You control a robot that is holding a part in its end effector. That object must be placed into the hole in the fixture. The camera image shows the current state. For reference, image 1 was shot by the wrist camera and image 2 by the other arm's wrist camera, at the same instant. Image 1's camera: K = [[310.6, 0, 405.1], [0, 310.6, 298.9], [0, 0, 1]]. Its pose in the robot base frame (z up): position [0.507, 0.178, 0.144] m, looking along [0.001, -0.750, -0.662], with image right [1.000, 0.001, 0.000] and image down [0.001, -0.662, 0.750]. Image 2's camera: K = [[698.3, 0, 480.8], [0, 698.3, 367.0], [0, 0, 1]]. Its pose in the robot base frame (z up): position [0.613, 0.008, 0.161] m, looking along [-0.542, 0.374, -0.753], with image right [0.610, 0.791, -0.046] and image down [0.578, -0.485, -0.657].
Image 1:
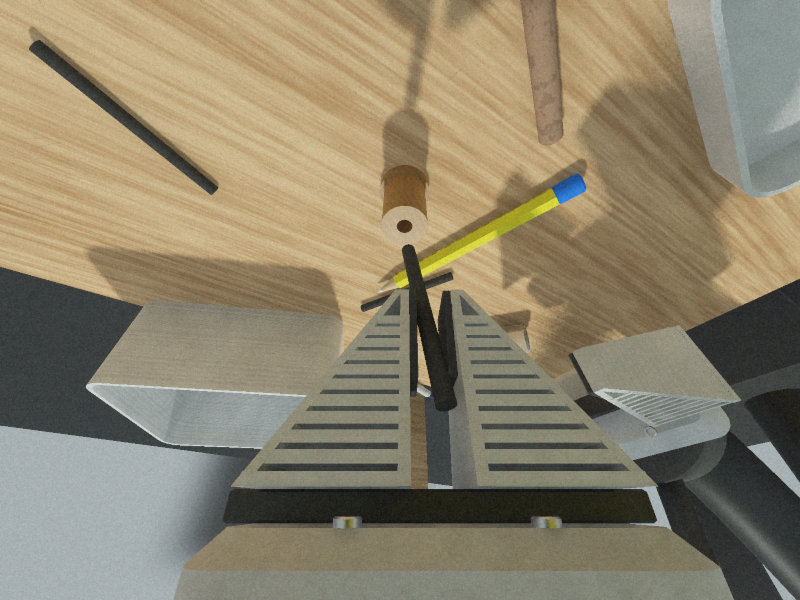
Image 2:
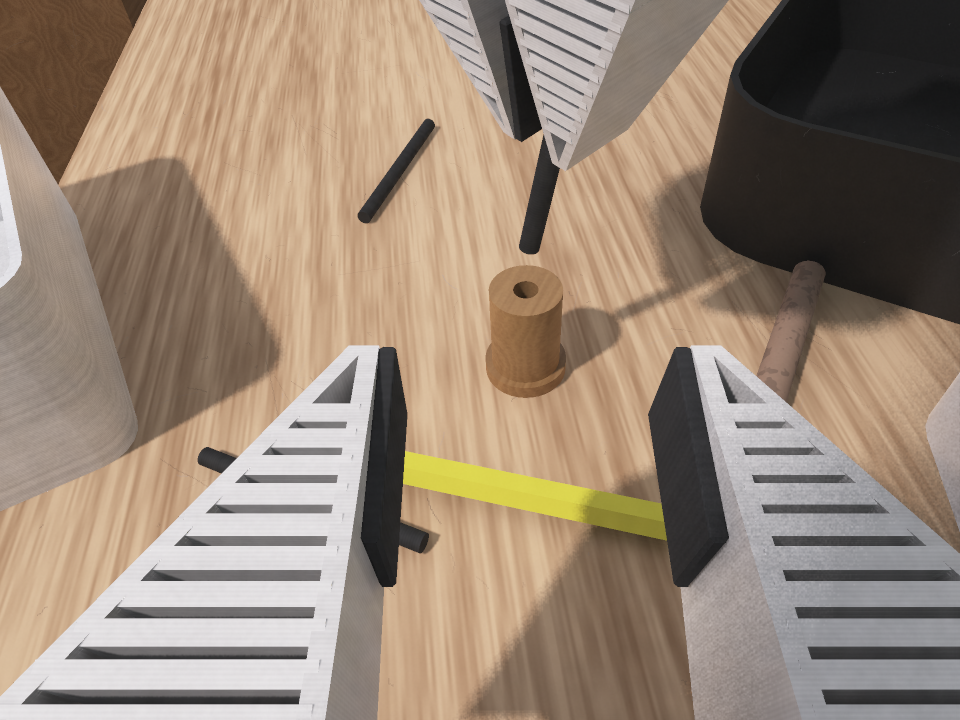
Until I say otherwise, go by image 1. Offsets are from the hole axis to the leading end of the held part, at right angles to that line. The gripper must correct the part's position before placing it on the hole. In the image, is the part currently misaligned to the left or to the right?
To the right
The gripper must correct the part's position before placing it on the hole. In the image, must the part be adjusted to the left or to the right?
To the left
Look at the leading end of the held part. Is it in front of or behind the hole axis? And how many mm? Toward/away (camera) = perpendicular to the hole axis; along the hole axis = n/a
0 mm
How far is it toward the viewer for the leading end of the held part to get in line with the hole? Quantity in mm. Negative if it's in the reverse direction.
0
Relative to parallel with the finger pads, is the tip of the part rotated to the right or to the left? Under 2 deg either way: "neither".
left
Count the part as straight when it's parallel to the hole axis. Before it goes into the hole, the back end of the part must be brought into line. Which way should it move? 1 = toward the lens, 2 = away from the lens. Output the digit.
2
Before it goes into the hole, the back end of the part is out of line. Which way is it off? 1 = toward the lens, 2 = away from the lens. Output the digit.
1
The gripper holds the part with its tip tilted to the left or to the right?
The tip is tilted to the left.
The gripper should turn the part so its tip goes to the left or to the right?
So the tip goes to the right.
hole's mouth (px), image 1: (404, 226)
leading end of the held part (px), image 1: (408, 249)
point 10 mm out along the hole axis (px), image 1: (404, 240)
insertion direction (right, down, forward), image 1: [0.00, -0.75, 0.66]
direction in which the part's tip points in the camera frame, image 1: [-0.13, -0.66, 0.74]
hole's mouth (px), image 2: (525, 289)
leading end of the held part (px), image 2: (529, 247)
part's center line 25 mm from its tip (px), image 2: (549, 162)
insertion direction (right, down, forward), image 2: [0.05, 0.66, 0.75]
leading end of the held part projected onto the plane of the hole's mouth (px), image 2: (528, 292)
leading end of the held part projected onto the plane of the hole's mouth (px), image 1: (408, 226)
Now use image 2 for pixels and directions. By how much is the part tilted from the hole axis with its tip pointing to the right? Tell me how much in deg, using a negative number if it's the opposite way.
-10
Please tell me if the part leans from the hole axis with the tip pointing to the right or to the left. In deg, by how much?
left, 10 deg
